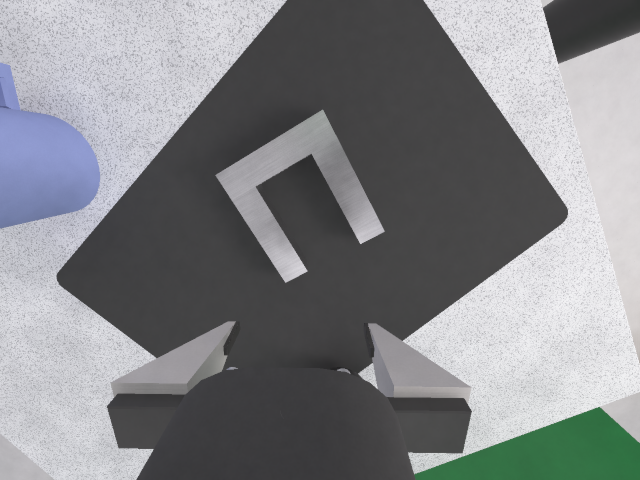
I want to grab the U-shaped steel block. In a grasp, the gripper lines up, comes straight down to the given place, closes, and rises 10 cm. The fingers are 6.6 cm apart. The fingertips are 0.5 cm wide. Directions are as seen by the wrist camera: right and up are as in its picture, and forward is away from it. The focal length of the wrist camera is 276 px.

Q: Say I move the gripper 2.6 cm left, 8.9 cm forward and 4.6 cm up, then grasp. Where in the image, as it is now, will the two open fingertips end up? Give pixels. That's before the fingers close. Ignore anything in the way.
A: [240, 239] and [317, 240]

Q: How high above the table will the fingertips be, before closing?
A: 0.6 cm

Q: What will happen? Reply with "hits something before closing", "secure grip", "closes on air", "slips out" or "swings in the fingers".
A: swings in the fingers
